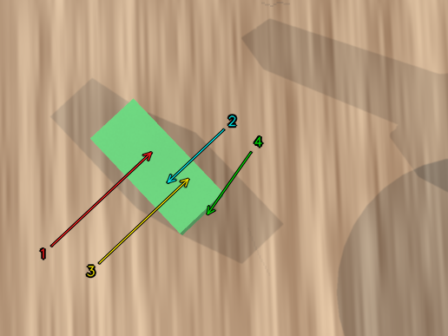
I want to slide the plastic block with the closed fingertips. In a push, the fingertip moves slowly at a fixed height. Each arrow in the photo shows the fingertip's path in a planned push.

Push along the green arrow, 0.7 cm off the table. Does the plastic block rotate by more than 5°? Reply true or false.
true
